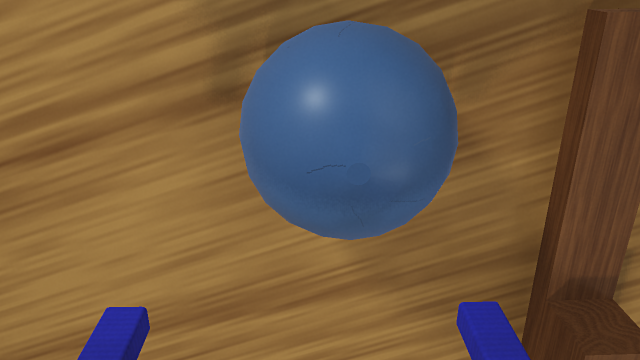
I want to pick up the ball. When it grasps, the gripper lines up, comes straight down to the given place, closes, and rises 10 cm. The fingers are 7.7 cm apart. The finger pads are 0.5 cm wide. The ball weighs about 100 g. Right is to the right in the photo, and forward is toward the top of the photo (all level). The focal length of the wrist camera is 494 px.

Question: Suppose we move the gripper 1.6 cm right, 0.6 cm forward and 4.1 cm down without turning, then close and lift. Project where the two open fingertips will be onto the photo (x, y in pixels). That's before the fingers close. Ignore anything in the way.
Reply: [234, 217] and [473, 215]

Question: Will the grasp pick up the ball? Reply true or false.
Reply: false
